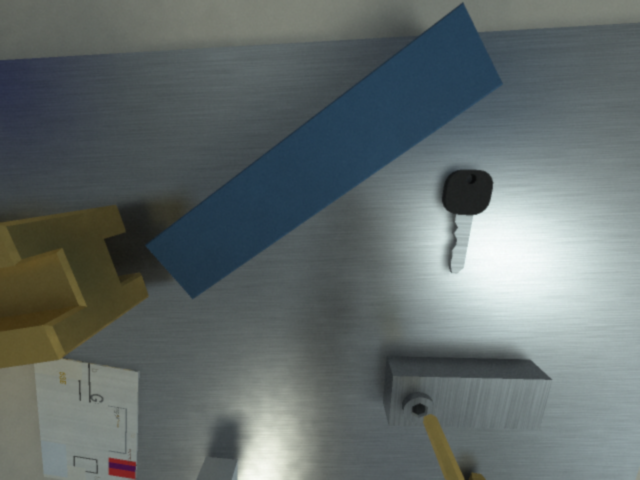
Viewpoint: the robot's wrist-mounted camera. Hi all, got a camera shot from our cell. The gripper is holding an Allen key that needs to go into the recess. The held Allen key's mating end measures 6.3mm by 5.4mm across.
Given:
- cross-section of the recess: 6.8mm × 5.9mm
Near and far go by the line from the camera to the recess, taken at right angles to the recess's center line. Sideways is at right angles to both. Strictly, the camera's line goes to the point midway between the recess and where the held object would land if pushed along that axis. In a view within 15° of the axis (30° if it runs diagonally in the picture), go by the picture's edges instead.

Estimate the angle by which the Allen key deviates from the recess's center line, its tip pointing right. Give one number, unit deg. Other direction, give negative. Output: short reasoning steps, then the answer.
Tip at (429, 418)
20 mm back along its center line: (450, 469)
If it were straight, that would be at (450, 468)
The difference has a component of 0.3 px left
At about 2.83 px/mm, that's 0.3 / 2.83 = 0.1 mm
Its tail end leans asin(0.1 / 20) = 0° that way
Final answer: 0

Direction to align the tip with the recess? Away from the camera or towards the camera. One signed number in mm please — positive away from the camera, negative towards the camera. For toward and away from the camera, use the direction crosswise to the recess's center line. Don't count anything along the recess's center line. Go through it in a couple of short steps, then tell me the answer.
Tip at (429, 418), recess at (419, 410)
Gap along the axis ≈ 6.6 mm
Pushed straight in, it lands at (423, 405)
Its miss has a component of 3.0 px towards the camera
Scale that way ≈ 1.79 px/mm
Offset = 3.0 / 1.79 = 1.7 mm
Final answer: 1.7

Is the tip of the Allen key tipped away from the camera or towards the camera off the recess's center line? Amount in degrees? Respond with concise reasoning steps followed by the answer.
If it were straight, the Allen key would be seen about 50° from end-on
It's seen about 51° from end-on
Its tail end leans 51 - 50 = 1° away from the camera, so its tip points towards the camera
Final answer: Towards, 1°

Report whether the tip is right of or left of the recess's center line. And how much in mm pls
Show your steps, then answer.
Tip at (429, 418), recess at (419, 410)
Gap along the axis ≈ 6.6 mm
Pushed straight in, it lands at (423, 405)
Its miss has a component of 5.9 px right
Scale that way ≈ 2.21 px/mm
Offset = 5.9 / 2.21 = 2.7 mm
Final answer: Right, 2.7 mm

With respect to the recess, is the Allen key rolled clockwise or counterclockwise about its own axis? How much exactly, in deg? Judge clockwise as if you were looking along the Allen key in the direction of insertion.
0°
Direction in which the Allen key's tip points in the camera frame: [0.02, -0.26, 0.97]
